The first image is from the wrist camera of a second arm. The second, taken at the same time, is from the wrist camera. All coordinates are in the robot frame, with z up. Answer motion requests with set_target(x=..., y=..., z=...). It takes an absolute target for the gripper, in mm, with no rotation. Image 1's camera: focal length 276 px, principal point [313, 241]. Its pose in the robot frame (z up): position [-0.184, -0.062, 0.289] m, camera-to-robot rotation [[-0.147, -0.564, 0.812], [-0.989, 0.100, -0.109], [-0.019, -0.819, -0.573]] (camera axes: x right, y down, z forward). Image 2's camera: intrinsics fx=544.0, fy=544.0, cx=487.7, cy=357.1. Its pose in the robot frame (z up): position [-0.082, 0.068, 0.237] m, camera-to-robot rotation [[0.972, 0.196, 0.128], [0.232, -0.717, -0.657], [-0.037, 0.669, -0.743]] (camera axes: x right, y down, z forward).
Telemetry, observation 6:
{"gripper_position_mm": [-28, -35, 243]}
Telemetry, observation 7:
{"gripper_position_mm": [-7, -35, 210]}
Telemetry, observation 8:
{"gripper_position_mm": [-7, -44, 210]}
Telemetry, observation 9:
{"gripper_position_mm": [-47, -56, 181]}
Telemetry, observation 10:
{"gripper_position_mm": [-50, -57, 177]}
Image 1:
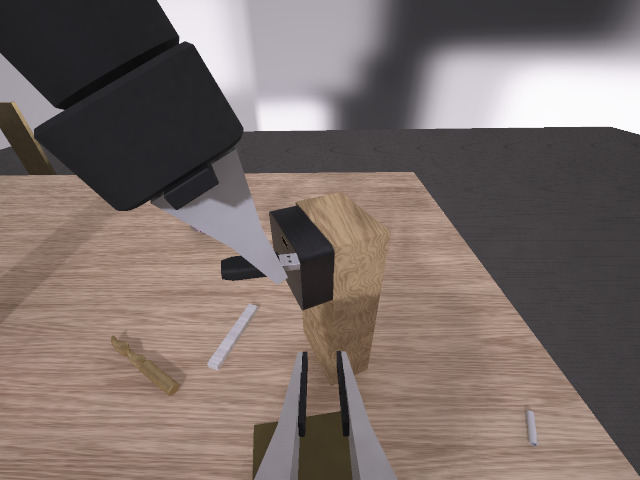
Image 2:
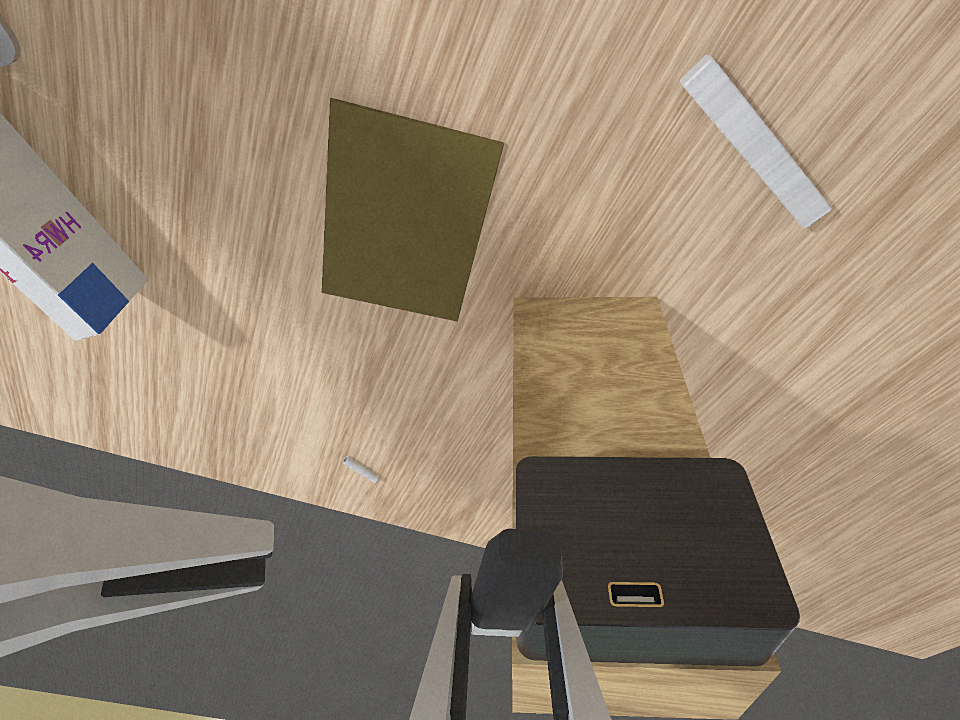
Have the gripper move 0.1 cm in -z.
set_target(x=-50, y=-57, z=176)
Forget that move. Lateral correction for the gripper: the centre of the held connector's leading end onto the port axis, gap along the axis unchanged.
set_target(x=-14, y=-47, z=167)
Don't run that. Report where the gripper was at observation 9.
[-47, -56, 181]
